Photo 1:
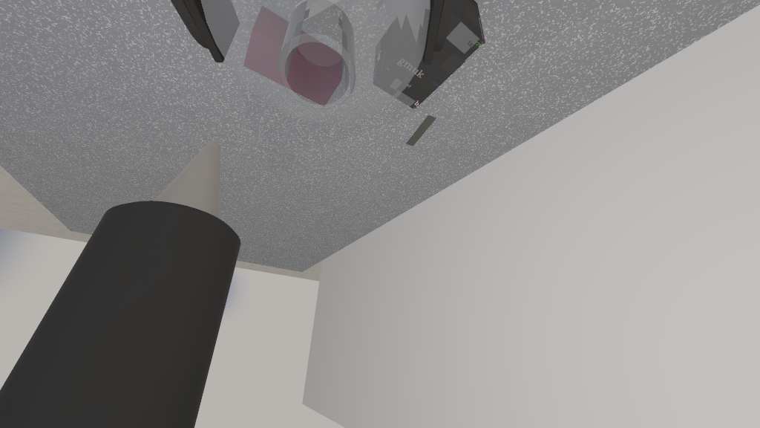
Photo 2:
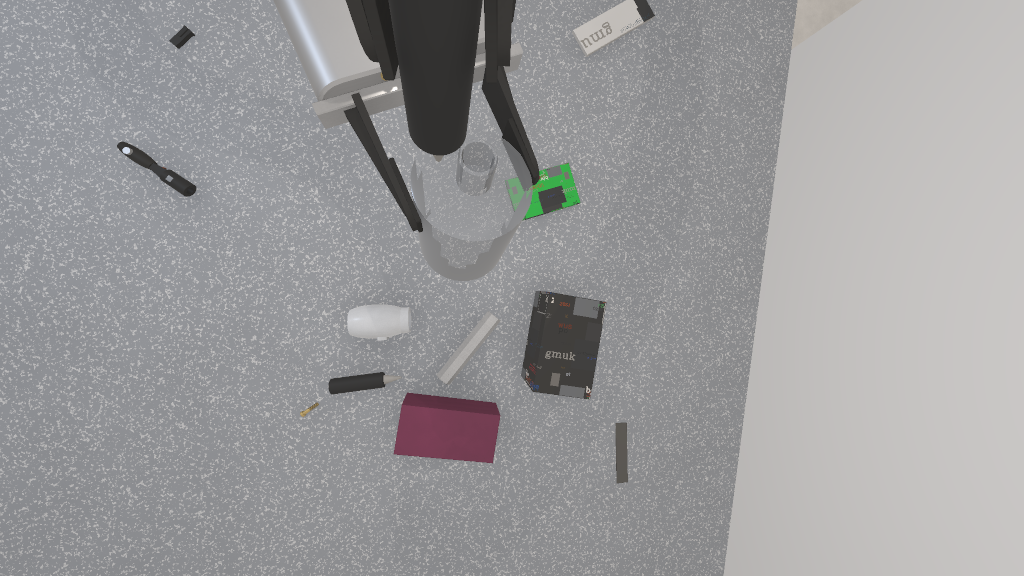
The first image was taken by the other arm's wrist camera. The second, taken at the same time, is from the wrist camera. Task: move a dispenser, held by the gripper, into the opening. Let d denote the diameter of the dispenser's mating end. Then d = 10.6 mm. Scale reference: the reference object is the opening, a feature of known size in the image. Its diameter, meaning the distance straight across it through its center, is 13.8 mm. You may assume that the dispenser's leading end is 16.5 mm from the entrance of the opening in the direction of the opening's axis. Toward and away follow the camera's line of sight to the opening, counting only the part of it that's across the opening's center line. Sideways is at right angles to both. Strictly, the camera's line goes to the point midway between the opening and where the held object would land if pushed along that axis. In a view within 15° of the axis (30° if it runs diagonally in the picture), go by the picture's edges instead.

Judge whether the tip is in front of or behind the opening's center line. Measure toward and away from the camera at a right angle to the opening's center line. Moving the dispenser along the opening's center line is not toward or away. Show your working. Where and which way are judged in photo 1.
Photo 1: tip at (214, 145), opening at (317, 76)
Photo 2: tip at (438, 158), opening at (478, 156)
Let g be the gap along the axis, d the offset away from photo 1's camera, and s the offset to the right in photo 1
s ≈ -15.0 mm
In photo 1 it looks 16.0 mm out along the axis: 0.47 g + 0.86 d + 0.2 s = 16.0
In photo 2 it looks -3.8 mm out along the axis: 0.52 g - 0.85 d + 0.08 s = -3.8
Solving: g = 16.4 mm, d = 13.1 mm
=> behind
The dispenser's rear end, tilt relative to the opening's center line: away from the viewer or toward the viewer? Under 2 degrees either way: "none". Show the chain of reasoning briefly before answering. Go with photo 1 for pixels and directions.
Tip at (214, 145)
30 mm back along its center line: (150, 305)
If it were straight, that would be at (149, 300)
The difference has a component of 4.6 px away from the viewer
At about 2.53 px/mm, that's 4.6 / 2.53 = 1.8 mm
Its rear end leans asin(1.8 / 30) = 3° that way, so its tip points toward the viewer
=> away
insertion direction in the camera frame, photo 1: [-0.08, -0.81, 0.58]
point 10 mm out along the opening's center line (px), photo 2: (480, 143)
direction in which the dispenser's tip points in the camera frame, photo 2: [-0.19, 0.14, 0.97]
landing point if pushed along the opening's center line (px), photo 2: (438, 180)
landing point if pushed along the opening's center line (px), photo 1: (234, 97)
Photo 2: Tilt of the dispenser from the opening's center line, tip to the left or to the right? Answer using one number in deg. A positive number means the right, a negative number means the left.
0
